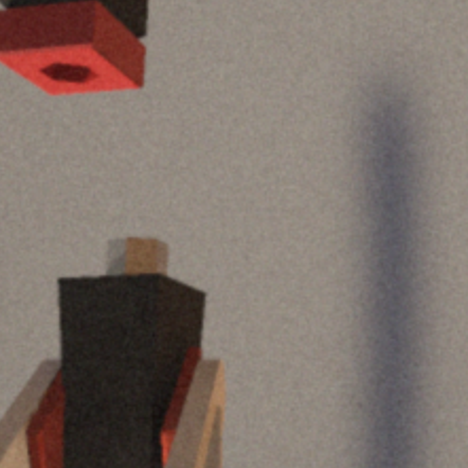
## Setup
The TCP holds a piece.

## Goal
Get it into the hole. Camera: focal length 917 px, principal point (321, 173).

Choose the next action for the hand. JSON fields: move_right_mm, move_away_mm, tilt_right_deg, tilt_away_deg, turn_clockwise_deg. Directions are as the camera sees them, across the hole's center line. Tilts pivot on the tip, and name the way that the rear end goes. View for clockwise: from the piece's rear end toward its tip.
{"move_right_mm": -9.7, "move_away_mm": 7.4, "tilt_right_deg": -1, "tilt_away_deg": 1, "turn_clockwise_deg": -3}
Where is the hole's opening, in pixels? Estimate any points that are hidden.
(69, 73)
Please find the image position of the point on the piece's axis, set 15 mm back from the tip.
(134, 371)
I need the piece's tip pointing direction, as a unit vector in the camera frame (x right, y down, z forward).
[-0.02, -0.96, 0.26]
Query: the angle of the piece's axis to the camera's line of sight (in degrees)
79
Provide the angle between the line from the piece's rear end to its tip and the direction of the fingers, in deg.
57
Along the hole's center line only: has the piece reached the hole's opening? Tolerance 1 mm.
No
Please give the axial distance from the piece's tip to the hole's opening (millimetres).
23
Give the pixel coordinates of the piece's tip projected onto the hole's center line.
(55, 249)
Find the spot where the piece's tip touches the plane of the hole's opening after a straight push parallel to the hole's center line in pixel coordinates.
(148, 59)
